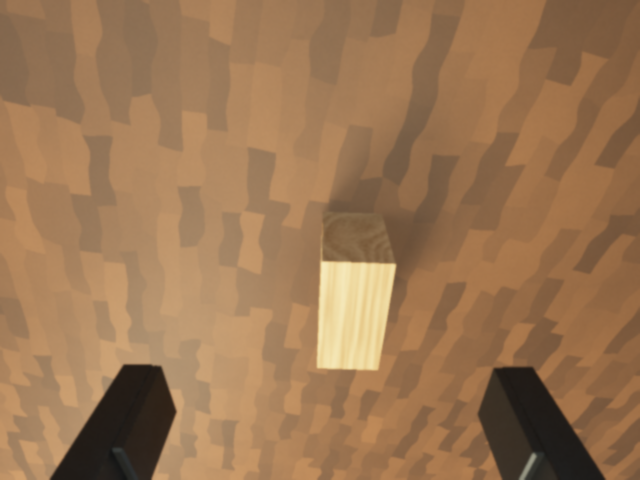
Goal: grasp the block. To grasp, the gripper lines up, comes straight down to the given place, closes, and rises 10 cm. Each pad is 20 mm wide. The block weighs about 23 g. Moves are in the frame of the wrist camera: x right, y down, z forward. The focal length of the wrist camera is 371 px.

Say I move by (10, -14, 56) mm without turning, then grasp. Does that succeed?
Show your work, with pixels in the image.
Open fingertips: (244, 303) and (448, 303)
Their height above the table: 7 mm
Way in: clear.
The fingers overlap it by 27 mm from their tips.
Width at the pads: 23 mm
Once gripped, the pads press on it head-on.
Weight: about 23 g
Center of mass: (349, 289), 18 mm horizontally from the middle of where it's gripped
The pads can hold that.
Answer: Yes.
